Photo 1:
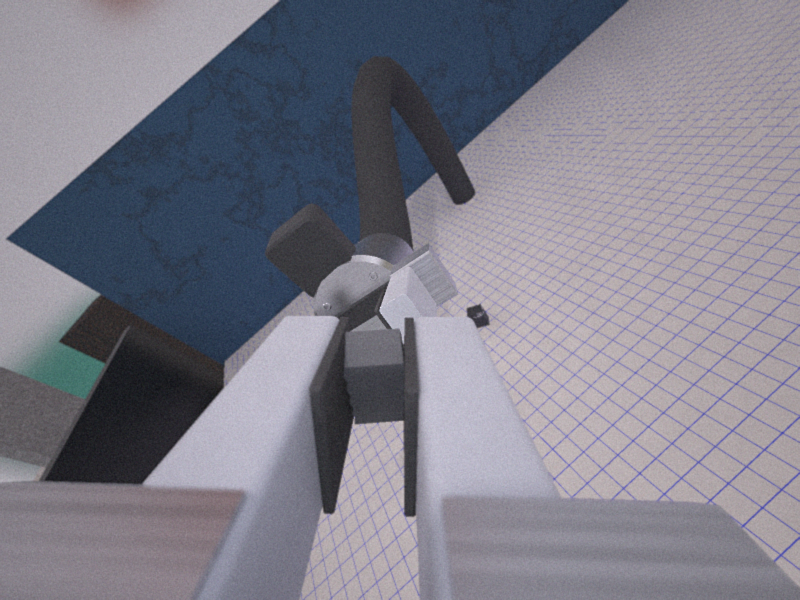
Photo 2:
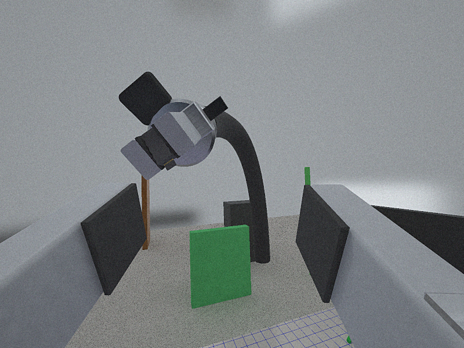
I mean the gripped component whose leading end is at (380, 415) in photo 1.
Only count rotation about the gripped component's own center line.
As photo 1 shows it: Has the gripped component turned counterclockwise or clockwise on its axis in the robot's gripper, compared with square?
Counterclockwise

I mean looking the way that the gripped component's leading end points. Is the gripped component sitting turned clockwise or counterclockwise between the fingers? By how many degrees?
Counterclockwise, 5.8 deg
